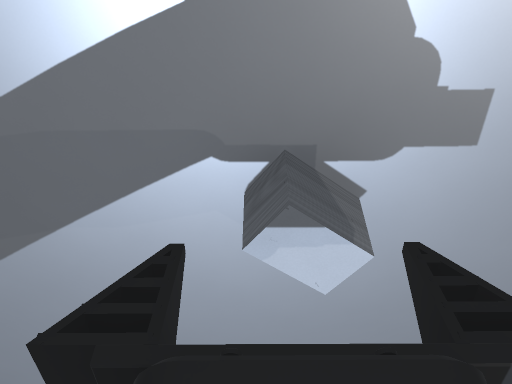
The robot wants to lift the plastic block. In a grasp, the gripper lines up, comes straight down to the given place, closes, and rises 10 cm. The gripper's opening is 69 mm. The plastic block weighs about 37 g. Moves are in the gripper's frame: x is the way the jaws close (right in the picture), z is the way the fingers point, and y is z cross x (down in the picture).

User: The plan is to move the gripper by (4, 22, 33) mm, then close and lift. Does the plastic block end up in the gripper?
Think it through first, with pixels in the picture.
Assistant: Open fingertips: (209, 228) and (382, 226)
Their height above the table: 22 mm
Way in: clear.
The fingers overlap it by 13 mm from their tips.
Width at the pads: 49 mm
Once gripped, the pads press on it head-on.
Weight: about 37 g
Center of mass: (305, 222), 2 mm horizontally from the middle of where it's gripped
The pads can hold that.
Answer: Yes.

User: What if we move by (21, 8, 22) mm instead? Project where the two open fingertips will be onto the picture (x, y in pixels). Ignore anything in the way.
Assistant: (252, 220) and (443, 218)
